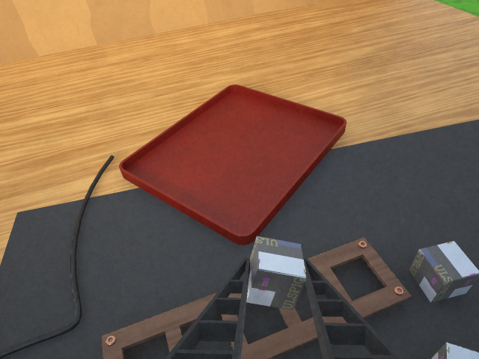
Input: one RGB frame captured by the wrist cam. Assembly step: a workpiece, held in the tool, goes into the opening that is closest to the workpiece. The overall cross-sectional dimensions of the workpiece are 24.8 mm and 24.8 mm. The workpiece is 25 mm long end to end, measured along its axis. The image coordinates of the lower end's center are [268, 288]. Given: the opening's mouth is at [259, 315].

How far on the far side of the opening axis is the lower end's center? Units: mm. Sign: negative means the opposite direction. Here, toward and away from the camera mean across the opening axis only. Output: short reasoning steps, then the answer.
Lower end at [268, 288], opening at [259, 315]
Gap along the axis ≈ 28.5 mm
Pushed straight in, it lands at [268, 311]
Its miss has a component of 4.2 px away from the camera
Scale that way ≈ 1.61 px/mm
Offset = 4.2 / 1.61 = 2.6 mm
Final answer: 2.6
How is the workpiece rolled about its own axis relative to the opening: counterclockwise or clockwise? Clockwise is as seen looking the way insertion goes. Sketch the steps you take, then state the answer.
Across its lower end, its midline runs from [247, 284] to [289, 291]
Matched to the opening, that would run from [249, 291] to [287, 284]
So it's rolled about 23° clockwise
Final answer: Clockwise
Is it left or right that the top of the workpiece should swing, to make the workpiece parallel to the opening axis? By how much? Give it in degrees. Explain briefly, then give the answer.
Lower end at [268, 288]
20 mm back along its center line: [278, 262]
If it were straight, that would be at [268, 268]
The difference has a component of 10.2 px right
At about 1.95 px/mm, that's 10.2 / 1.95 = 5.2 mm
Its top leans asin(5.2 / 20) = 15° that way, so its lower end points left
Final answer: Left, 15°
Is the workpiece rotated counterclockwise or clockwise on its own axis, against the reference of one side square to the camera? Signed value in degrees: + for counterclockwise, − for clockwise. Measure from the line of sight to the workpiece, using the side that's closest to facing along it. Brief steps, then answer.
Across its lower end, its midline runs from [247, 284] to [289, 291]
Square to the camera, that would run from [248, 279] to [289, 297]
So it's rolled about 18° counterclockwise
Final answer: 18
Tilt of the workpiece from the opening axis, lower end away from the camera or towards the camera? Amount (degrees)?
Towards, 13°
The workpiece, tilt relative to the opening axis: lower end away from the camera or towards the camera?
Towards
